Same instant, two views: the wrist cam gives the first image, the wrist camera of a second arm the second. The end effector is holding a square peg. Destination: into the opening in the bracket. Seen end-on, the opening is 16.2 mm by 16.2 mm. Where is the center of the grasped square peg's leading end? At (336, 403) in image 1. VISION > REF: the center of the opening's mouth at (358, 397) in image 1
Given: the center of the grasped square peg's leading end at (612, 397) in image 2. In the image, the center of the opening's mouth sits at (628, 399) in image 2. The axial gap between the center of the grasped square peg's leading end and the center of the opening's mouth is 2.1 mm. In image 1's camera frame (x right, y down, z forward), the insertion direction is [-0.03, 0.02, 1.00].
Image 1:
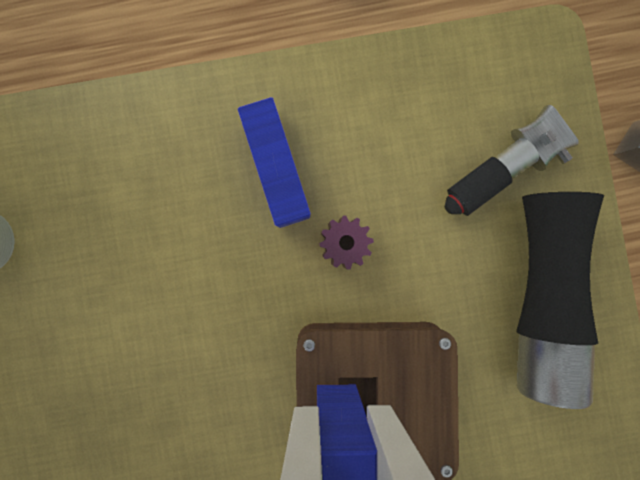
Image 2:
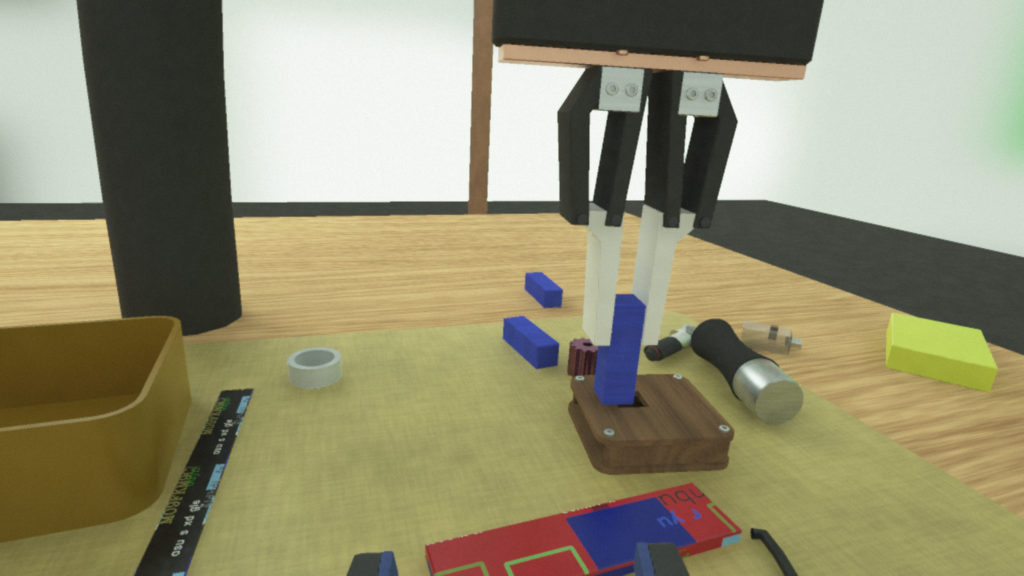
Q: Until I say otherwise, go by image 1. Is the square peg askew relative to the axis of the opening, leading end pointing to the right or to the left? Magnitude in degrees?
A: 0.0°
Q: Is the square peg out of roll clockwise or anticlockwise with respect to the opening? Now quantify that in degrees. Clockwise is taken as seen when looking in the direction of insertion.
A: 0.0°
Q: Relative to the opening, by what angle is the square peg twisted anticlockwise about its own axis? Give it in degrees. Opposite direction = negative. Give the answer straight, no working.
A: 0.0
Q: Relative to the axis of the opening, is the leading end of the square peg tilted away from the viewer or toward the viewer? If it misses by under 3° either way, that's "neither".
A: neither
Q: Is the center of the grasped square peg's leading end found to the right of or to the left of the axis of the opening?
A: left
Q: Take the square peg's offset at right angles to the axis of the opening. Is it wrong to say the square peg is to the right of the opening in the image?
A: Yes
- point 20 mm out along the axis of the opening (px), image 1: (365, 418)
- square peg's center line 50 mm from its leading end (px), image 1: (348, 475)
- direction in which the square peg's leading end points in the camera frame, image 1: [-0.03, 0.02, 1.00]
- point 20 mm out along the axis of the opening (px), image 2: (633, 363)
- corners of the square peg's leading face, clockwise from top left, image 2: (595, 391), (621, 390), (630, 404), (603, 405)
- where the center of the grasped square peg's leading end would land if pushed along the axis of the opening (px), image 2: (612, 401)
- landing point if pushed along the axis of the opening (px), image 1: (335, 401)
